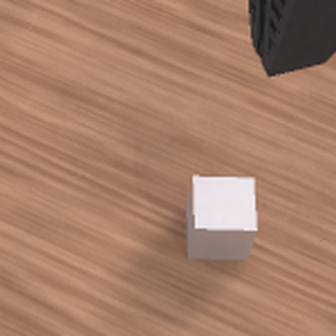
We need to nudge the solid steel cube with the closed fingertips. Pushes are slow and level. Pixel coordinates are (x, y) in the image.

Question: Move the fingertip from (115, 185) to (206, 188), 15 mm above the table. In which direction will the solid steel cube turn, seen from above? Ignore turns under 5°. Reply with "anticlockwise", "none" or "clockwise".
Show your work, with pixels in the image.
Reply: In the image, it goes mostly right.
The center of mass is at (220, 218). Projected to the push's height, it's at (221, 213).
The push's line passes above the center of mass.
Pushing right, above the center of mass, turns it clockwise.
Answer: clockwise
